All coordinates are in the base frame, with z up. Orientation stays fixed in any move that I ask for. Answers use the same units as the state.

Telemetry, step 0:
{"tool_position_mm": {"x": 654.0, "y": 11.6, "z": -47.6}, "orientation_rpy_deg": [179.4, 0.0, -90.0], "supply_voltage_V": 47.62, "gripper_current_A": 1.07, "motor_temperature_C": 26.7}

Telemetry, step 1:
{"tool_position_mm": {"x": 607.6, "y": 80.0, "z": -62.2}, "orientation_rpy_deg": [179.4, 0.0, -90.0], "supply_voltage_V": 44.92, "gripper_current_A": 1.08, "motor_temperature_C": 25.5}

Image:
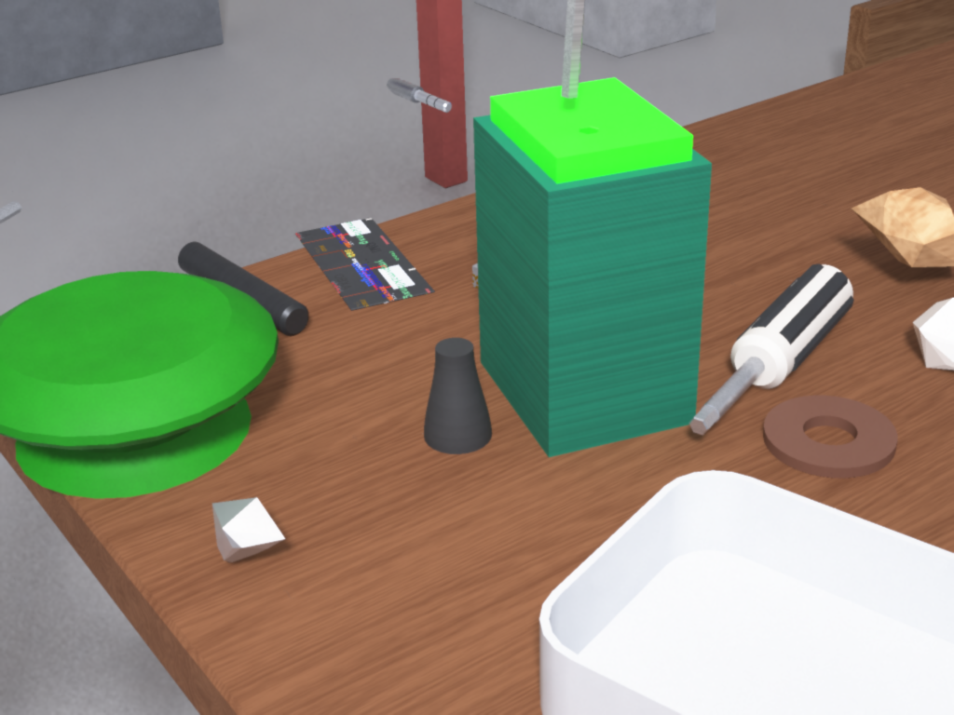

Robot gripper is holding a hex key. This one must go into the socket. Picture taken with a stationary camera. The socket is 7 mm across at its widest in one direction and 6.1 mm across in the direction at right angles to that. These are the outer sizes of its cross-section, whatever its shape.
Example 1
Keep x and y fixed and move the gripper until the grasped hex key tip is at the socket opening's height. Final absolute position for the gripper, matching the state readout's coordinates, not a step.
{"x": 607.6, "y": 80.0, "z": -70.2}
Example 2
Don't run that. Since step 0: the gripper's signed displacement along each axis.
{"x": -46.4, "y": 68.4, "z": -14.6}
